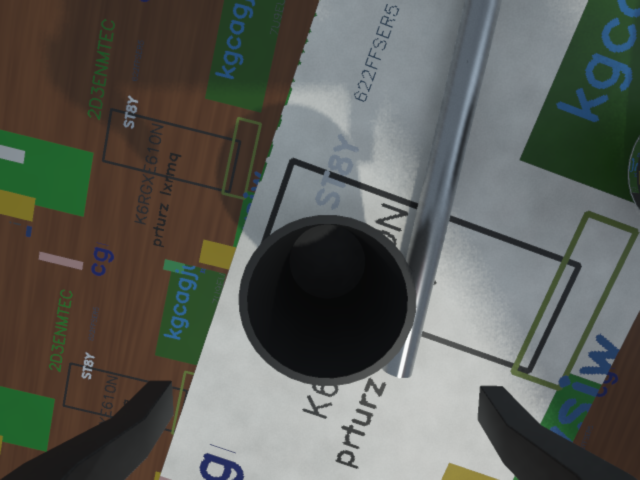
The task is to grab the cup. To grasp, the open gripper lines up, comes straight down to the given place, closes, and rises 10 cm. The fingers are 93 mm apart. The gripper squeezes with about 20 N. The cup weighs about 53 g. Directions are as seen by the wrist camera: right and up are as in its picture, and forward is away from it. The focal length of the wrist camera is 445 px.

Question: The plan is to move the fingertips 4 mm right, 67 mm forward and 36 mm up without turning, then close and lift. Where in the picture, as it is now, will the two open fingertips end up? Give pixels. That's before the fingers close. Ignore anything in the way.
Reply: [231, 266] and [435, 268]

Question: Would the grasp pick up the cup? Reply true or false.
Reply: true
